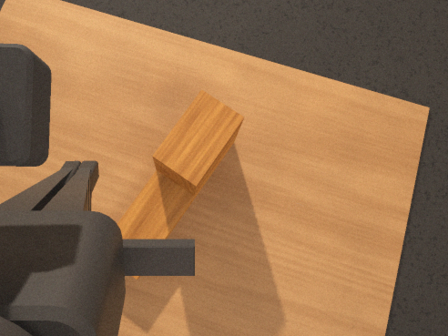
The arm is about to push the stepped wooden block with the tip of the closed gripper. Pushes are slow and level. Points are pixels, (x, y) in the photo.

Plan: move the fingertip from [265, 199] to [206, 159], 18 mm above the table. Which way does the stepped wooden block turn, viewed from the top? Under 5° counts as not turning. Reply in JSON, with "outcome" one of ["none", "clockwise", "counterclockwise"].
{"outcome": "counterclockwise"}
